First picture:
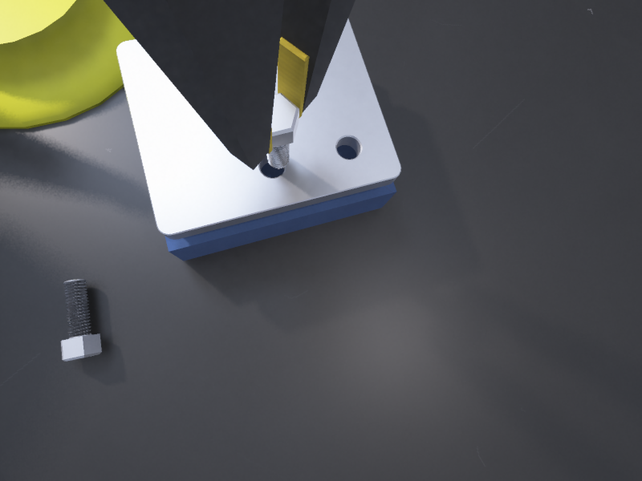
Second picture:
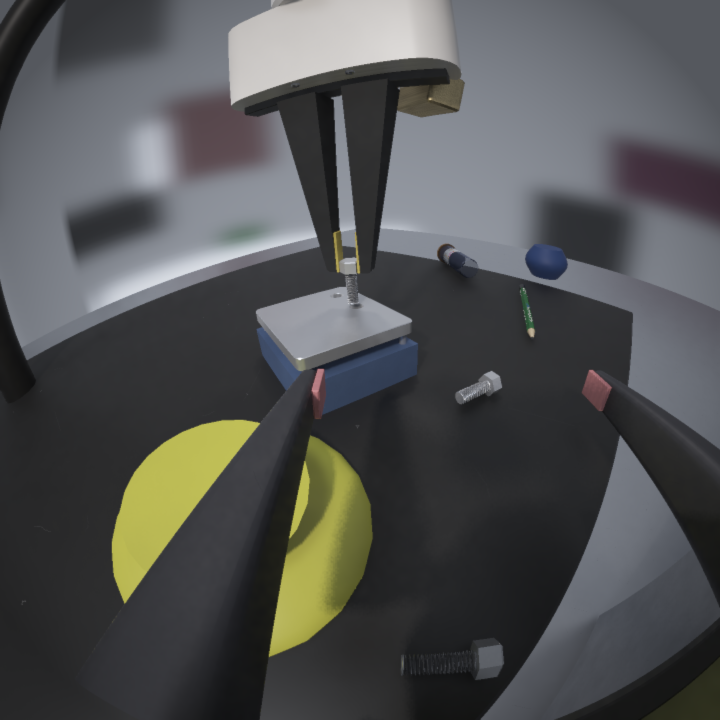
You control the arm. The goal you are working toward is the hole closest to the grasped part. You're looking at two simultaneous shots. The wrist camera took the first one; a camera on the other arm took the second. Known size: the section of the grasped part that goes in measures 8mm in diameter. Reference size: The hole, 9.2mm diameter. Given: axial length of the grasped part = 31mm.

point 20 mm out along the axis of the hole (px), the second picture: [354, 278]
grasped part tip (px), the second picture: [353, 302]
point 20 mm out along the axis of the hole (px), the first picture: [271, 140]
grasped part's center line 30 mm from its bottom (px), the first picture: [274, 114]
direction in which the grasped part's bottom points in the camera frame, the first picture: [-0.07, 0.21, 0.97]
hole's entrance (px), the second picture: [356, 306]
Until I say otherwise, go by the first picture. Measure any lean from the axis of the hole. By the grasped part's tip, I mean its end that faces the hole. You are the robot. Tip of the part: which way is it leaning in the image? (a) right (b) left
a
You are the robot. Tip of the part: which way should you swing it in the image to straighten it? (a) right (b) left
b
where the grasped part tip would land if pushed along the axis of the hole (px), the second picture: [353, 305]
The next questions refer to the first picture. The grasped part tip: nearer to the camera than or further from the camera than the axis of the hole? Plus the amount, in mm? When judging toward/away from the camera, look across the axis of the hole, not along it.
further, 1.6 mm
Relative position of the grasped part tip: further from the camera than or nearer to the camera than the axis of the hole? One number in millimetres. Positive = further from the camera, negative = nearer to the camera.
+1.6
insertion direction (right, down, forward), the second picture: [0.06, 0.85, 0.52]
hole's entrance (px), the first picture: [272, 165]
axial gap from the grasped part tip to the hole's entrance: 2.4 mm
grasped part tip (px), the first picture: [278, 158]
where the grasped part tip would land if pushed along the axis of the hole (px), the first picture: [278, 161]
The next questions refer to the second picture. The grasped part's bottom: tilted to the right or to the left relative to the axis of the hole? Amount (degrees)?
left, 0.2°
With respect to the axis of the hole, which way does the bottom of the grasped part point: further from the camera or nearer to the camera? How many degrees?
further, 2.3°
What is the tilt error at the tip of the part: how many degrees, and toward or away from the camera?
2.3° away from the camera
